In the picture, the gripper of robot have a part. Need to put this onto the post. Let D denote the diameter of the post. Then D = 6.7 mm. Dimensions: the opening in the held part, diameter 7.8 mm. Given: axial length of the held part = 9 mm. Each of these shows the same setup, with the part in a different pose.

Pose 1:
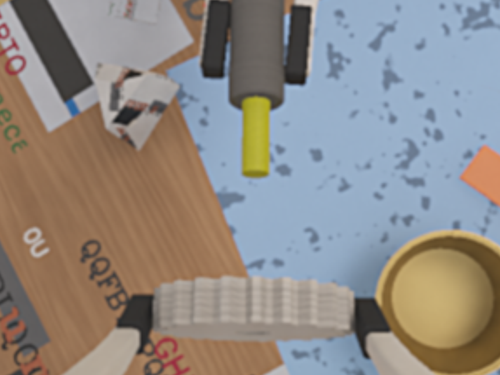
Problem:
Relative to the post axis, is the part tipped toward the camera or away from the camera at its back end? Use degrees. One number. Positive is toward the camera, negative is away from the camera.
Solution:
0
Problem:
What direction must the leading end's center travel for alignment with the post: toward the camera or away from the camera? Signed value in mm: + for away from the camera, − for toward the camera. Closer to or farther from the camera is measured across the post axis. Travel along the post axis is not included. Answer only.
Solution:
0
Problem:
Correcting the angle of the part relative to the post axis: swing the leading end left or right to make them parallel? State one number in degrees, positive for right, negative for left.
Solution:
0
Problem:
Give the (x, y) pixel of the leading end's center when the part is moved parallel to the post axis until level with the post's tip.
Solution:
(255, 175)

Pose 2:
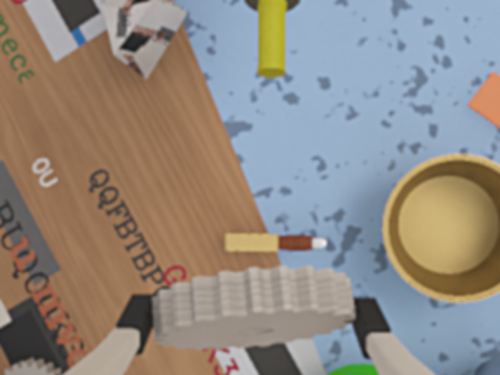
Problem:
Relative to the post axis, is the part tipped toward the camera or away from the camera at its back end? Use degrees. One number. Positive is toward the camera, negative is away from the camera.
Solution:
8
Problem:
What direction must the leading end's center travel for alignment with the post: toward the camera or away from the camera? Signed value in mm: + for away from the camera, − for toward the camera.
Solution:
-3
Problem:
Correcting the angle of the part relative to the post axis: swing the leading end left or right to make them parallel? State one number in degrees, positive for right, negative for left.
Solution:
7
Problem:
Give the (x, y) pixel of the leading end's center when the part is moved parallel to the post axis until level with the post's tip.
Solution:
(254, 77)

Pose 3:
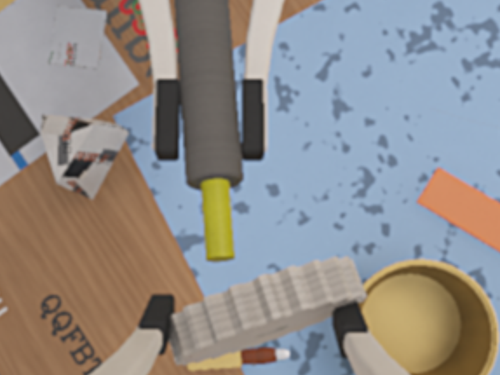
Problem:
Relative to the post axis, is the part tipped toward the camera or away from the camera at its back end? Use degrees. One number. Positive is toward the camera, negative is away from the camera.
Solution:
1
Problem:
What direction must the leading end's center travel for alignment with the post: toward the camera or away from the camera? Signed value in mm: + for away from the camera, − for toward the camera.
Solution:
0
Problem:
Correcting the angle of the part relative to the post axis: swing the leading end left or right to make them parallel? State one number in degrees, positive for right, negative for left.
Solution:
14
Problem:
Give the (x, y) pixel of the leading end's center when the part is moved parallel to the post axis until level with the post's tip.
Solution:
(255, 256)

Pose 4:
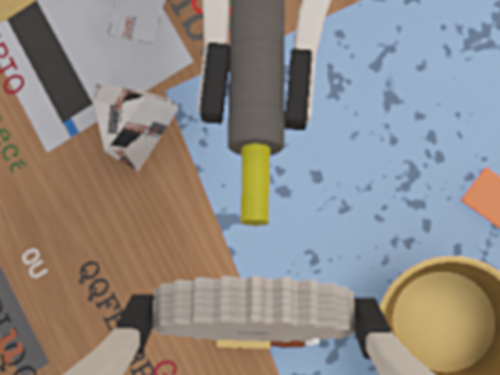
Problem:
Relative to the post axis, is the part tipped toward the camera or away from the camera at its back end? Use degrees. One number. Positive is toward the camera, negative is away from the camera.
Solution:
0
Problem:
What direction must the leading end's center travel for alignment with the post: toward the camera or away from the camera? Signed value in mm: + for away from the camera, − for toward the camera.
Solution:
0
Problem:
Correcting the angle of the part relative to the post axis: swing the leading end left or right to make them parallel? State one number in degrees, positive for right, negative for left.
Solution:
0
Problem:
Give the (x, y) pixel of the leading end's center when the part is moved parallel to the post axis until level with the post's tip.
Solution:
(254, 222)

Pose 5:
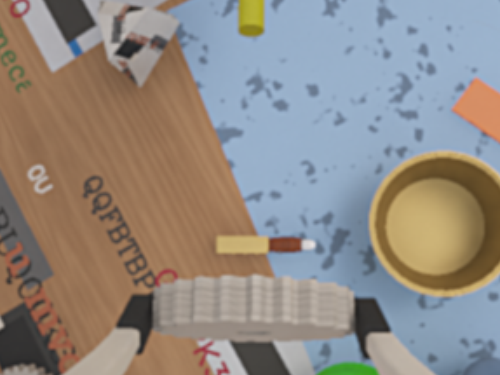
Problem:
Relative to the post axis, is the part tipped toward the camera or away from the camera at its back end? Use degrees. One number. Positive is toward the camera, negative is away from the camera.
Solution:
0
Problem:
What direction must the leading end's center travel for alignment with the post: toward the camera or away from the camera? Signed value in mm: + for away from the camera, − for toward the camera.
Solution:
0
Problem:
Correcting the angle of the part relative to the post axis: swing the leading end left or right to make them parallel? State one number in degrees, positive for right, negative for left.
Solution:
0
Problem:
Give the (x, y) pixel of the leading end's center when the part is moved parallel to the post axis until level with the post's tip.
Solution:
(257, 31)

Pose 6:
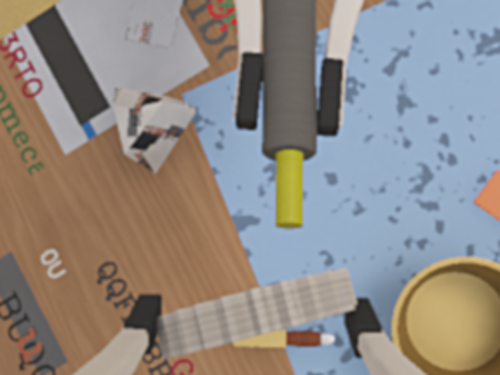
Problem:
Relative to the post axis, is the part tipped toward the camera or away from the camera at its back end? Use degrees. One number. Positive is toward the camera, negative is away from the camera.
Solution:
-6
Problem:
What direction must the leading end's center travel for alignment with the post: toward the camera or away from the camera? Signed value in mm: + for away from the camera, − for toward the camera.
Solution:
7
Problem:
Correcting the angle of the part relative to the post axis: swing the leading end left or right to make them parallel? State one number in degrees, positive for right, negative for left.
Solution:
15
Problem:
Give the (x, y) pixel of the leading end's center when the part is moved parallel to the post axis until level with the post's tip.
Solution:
(252, 217)

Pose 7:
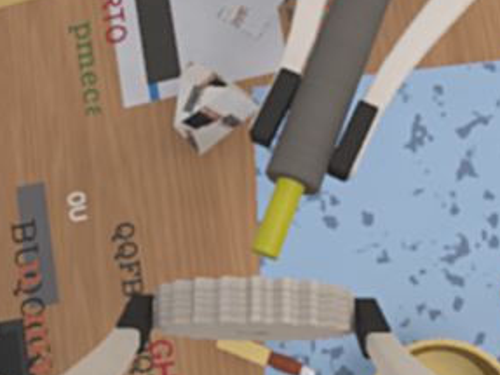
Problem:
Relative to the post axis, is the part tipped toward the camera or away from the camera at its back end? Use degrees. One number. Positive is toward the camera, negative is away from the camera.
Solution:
1
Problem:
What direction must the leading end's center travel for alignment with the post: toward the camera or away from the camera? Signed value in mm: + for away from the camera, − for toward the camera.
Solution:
1
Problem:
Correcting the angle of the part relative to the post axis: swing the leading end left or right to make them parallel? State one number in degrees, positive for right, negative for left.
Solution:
20
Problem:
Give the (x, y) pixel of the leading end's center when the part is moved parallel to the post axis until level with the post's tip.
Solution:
(268, 255)

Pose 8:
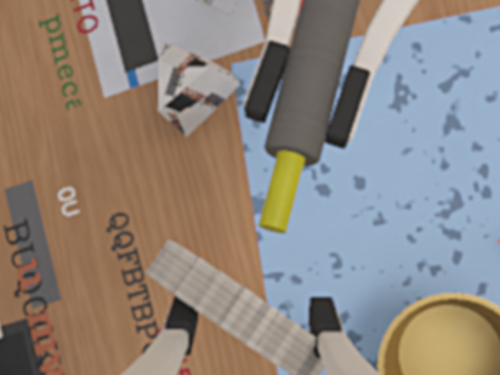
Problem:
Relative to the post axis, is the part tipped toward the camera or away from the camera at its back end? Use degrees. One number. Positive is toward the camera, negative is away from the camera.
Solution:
-4
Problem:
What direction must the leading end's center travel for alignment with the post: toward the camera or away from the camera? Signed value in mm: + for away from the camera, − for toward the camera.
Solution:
1
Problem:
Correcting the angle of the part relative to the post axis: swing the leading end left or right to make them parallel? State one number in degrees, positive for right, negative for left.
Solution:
-19
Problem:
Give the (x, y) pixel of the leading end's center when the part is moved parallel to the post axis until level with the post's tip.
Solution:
(268, 227)
